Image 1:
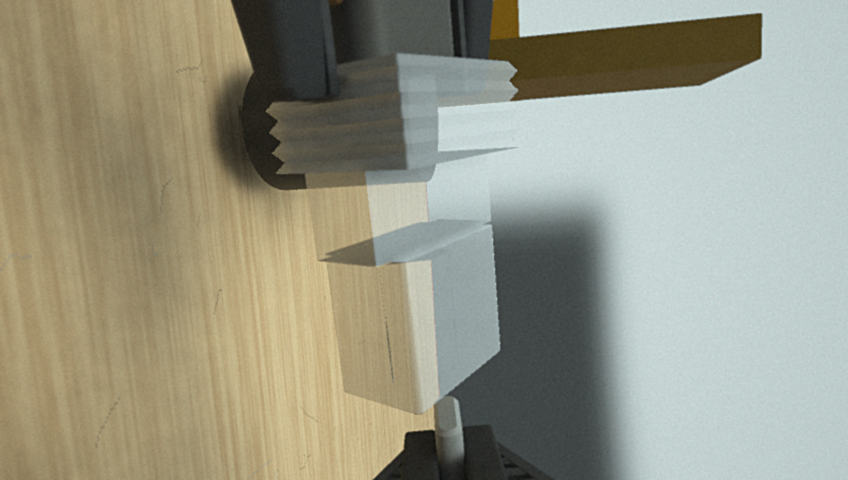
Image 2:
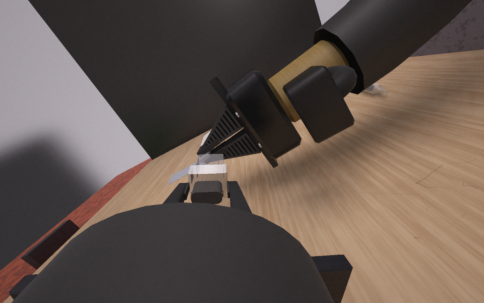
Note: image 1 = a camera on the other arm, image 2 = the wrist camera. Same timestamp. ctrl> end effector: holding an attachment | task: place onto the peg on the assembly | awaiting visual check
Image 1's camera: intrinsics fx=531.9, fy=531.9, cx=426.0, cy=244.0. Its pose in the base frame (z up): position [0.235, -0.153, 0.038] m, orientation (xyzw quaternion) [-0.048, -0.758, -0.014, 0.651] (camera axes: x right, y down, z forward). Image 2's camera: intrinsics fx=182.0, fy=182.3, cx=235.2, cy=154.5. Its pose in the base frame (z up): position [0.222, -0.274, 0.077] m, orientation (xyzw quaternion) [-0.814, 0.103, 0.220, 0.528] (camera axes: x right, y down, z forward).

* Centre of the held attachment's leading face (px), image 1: (426, 370)
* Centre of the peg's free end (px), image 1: (446, 411)
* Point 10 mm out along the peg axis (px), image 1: (441, 357)
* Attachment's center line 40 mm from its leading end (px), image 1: (398, 95)
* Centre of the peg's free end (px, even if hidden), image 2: (204, 158)
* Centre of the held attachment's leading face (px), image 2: (211, 161)
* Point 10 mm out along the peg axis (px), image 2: (203, 163)
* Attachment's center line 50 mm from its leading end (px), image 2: (207, 192)
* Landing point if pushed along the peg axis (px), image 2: (212, 156)
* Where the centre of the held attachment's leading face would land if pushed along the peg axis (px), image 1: (433, 438)
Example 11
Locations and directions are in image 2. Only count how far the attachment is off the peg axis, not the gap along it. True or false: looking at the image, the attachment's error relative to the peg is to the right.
True
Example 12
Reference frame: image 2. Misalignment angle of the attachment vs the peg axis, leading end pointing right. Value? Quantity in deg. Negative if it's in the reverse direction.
0.0
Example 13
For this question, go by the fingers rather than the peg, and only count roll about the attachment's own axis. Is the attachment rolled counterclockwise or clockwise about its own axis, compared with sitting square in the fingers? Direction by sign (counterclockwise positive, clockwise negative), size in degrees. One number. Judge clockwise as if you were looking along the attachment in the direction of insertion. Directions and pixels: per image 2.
0.0
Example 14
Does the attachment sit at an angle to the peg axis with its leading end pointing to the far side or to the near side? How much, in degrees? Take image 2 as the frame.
0.0°
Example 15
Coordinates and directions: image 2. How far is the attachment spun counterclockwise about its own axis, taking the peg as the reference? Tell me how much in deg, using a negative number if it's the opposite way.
-36.6
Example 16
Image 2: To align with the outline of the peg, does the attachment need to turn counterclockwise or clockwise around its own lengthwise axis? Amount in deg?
Counterclockwise, 36.6°
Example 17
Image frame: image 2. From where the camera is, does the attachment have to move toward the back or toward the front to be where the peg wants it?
back
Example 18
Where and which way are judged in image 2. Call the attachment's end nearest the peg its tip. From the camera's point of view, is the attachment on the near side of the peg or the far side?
The near side.
